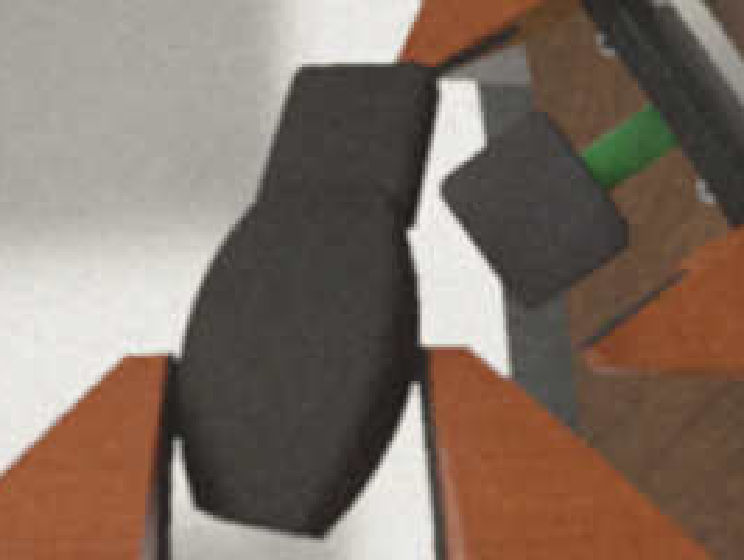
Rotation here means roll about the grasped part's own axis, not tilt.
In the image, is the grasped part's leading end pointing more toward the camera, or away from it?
away
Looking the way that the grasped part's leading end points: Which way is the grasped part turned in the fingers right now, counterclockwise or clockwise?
counterclockwise
